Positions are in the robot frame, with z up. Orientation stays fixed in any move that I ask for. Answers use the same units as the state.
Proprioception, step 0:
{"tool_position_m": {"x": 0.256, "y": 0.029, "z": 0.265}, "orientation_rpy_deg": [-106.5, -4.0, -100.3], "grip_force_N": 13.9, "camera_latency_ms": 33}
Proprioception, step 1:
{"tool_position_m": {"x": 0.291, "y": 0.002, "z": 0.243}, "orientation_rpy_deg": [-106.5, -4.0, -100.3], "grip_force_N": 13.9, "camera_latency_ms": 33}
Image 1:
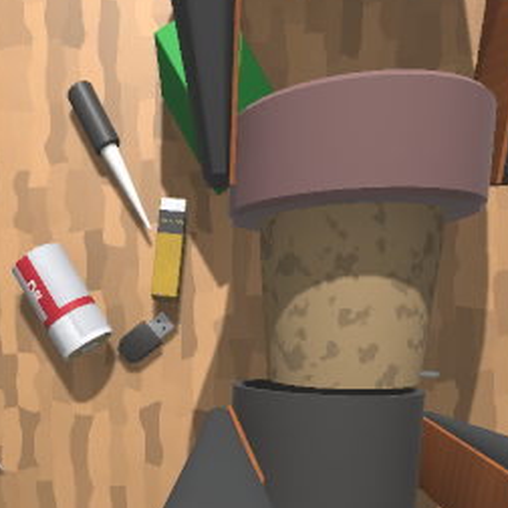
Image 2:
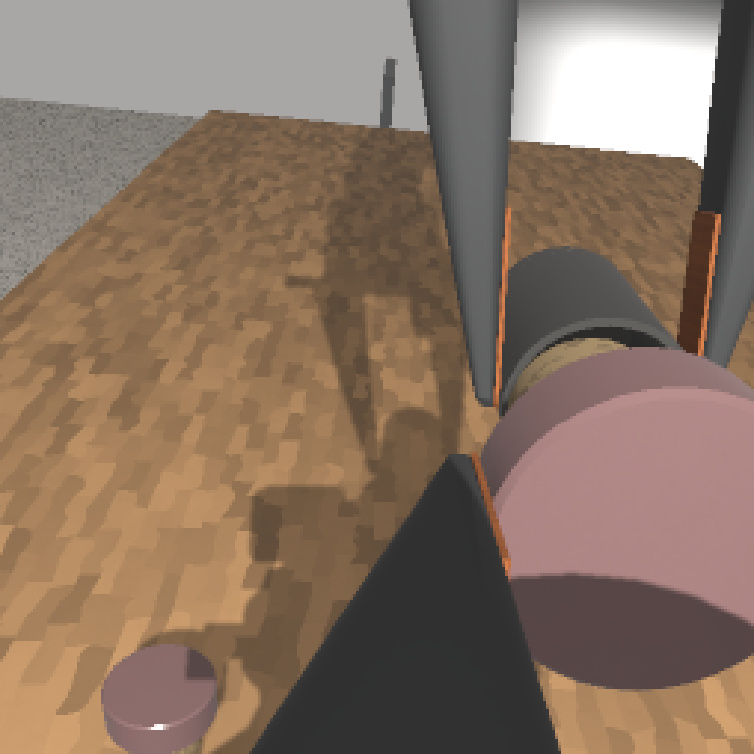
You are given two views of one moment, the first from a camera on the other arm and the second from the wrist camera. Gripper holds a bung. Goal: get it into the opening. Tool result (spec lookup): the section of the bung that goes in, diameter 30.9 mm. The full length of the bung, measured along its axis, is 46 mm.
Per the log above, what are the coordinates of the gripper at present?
{"x": 0.291, "y": 0.002, "z": 0.243}
